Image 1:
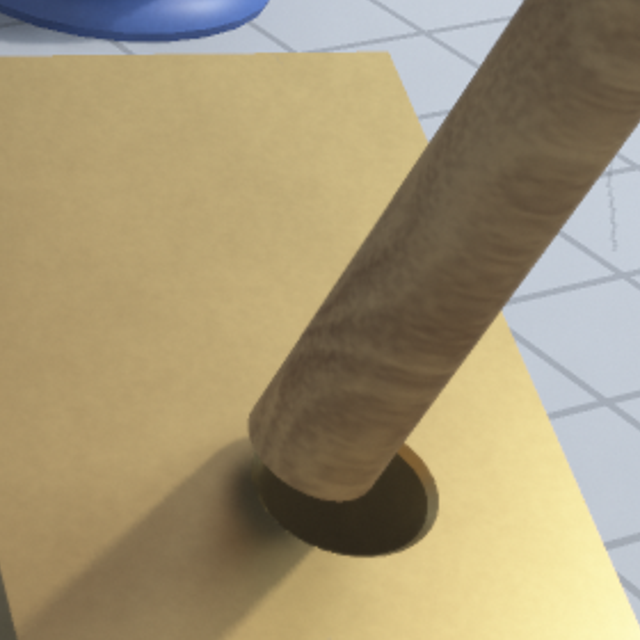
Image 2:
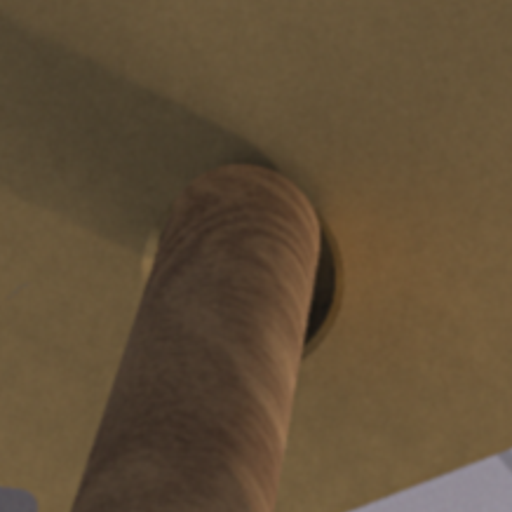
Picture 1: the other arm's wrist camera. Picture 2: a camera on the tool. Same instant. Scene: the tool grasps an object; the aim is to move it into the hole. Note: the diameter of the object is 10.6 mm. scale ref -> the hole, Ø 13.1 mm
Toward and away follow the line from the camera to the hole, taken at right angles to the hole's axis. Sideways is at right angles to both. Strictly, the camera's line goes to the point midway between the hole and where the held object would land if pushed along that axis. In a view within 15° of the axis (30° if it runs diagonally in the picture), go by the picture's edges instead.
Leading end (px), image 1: (312, 447)
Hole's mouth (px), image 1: (345, 484)
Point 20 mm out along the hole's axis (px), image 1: (419, 292)
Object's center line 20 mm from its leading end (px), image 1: (444, 257)
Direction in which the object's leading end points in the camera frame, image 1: [-0.32, 0.61, 0.72]
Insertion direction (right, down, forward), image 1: [-0.10, 0.63, 0.77]
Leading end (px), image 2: (243, 236)
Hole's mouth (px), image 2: (242, 277)
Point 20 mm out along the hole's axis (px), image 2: (188, 328)
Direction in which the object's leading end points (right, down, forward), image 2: [0.00, -0.42, 0.91]
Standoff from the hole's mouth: 2.5 mm
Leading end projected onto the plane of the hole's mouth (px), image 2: (249, 231)
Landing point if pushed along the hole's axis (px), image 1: (304, 469)

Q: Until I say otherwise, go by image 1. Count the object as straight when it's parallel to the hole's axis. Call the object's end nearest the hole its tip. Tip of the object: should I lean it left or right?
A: Right.

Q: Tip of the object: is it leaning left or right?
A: Left.

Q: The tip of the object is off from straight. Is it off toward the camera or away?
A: toward

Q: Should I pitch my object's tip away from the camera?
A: Yes.

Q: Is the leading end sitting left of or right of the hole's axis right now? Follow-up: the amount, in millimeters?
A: 3.3 mm left
